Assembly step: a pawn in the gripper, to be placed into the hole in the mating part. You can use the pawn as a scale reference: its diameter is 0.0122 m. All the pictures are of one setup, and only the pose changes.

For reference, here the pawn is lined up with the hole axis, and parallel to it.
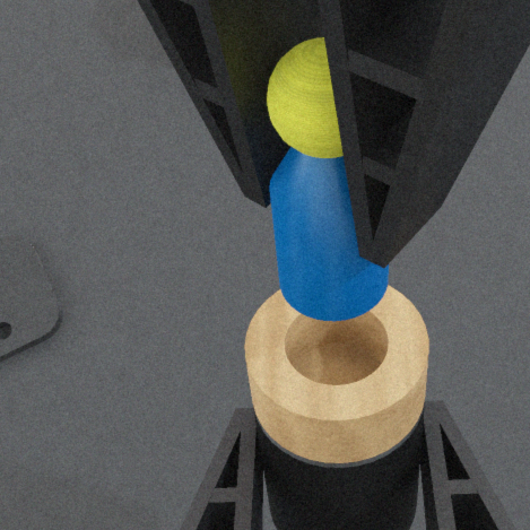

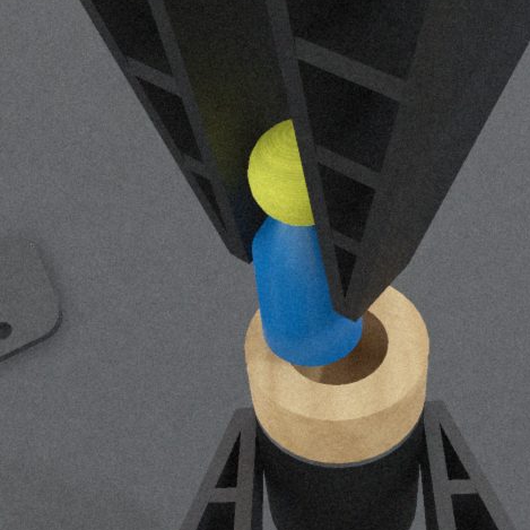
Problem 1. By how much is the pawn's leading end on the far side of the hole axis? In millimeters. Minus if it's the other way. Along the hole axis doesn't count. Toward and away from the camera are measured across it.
2.2

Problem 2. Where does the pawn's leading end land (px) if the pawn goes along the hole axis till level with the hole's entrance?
(312, 329)

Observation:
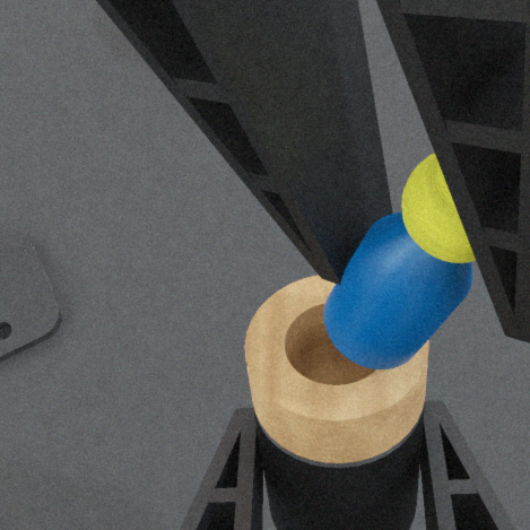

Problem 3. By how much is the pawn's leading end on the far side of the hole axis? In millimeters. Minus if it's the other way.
-0.6

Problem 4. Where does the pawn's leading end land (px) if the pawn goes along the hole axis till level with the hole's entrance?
(372, 345)

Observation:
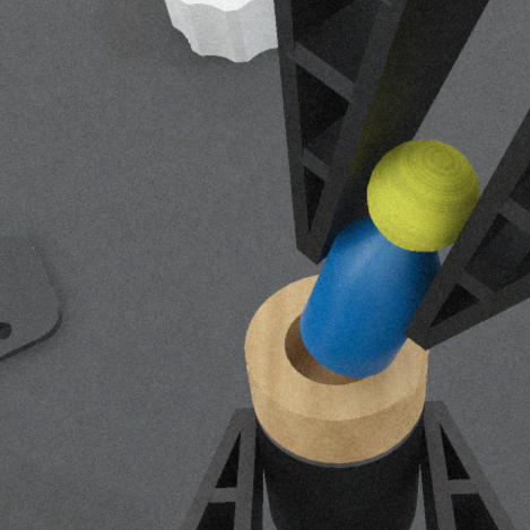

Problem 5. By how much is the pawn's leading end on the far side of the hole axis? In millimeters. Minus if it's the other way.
-0.7

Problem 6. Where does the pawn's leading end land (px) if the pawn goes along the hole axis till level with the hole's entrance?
(349, 346)
